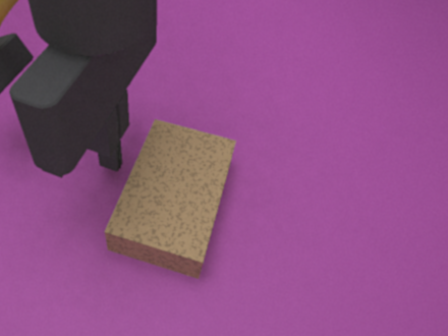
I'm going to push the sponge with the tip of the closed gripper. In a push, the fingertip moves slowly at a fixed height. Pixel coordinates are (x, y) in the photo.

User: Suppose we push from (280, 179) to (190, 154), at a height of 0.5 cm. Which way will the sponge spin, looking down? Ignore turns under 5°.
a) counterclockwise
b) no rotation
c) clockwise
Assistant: a
